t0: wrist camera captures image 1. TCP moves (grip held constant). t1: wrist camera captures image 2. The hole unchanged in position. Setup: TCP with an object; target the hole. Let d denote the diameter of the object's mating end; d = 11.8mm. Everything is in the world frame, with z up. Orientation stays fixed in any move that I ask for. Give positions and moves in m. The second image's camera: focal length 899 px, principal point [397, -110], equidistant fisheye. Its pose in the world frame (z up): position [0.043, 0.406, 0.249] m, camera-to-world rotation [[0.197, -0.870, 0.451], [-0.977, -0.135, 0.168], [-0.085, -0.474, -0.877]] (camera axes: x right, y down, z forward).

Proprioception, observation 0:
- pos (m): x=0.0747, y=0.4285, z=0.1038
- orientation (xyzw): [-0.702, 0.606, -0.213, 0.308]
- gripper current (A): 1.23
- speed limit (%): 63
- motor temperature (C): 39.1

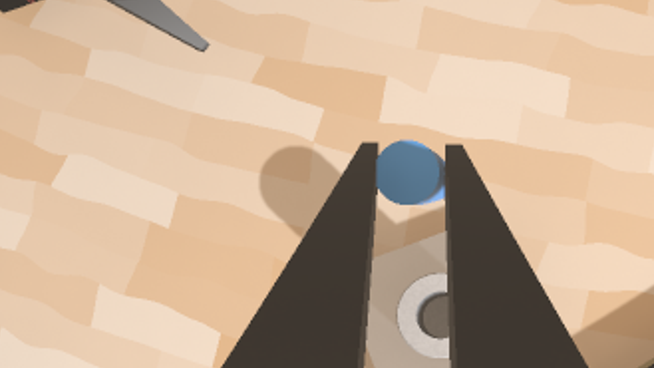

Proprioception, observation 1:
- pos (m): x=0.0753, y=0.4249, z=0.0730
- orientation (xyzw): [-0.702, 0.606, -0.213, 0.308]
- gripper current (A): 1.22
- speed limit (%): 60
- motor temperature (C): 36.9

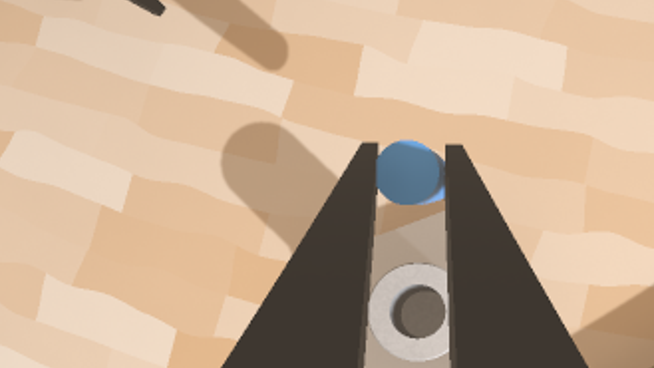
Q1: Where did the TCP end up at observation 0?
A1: x=0.0747, y=0.4285, z=0.1038
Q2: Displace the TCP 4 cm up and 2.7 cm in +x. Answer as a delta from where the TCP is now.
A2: x=0.0270, y=0.0000, z=0.0400
